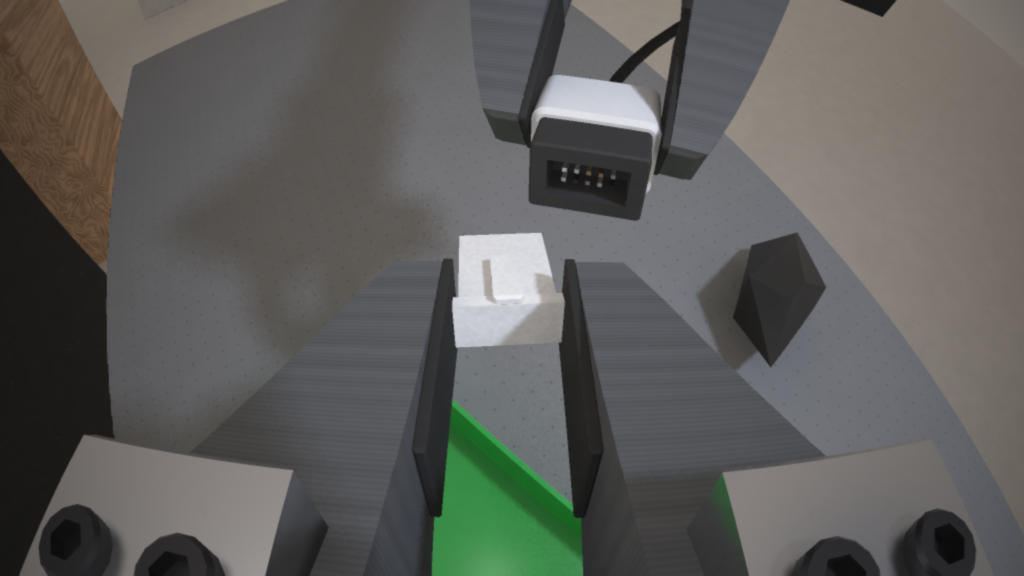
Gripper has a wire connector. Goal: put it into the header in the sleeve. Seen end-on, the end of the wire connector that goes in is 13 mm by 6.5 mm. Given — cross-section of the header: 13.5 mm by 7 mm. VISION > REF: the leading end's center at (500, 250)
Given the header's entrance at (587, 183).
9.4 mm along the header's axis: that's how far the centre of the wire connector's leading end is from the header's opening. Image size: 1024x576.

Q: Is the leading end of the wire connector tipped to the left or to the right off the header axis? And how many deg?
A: 14.6° left

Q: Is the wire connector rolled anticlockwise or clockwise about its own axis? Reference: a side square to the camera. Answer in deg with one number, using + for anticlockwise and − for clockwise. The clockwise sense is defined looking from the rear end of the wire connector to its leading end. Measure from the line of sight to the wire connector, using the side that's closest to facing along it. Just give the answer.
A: -4.8

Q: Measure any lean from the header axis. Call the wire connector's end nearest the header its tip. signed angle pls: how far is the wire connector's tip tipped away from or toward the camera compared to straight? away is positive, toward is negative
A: +15.9°

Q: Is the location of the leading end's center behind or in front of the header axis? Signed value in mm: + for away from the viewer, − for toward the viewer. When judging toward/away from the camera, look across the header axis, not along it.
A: 10.8

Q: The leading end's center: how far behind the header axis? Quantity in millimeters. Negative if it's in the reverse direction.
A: 10.8
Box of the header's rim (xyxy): [544, 159, 631, 207]
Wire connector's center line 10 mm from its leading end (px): (504, 286)
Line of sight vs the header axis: 36.2°
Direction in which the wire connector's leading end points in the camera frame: [-0.08, -0.58, 0.81]
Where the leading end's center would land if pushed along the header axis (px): (513, 214)
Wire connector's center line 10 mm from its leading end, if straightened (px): (484, 296)
